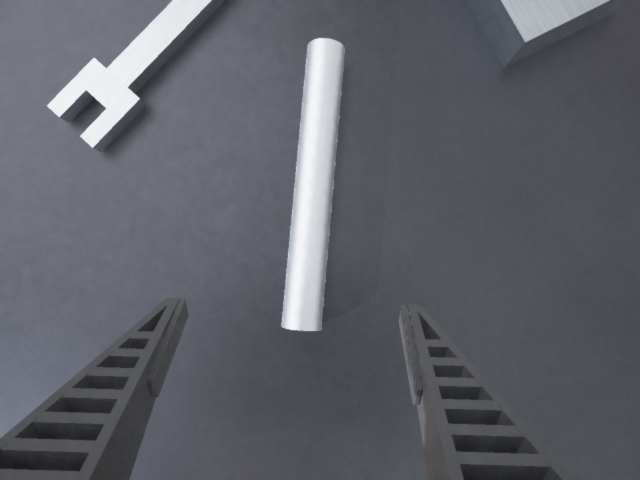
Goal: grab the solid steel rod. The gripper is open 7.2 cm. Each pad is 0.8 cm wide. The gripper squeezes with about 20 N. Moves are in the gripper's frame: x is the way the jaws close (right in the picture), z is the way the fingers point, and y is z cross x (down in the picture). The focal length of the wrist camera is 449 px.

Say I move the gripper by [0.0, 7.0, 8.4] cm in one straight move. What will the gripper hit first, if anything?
The table

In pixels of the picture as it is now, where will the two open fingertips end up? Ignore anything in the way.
[244, 296] and [367, 299]
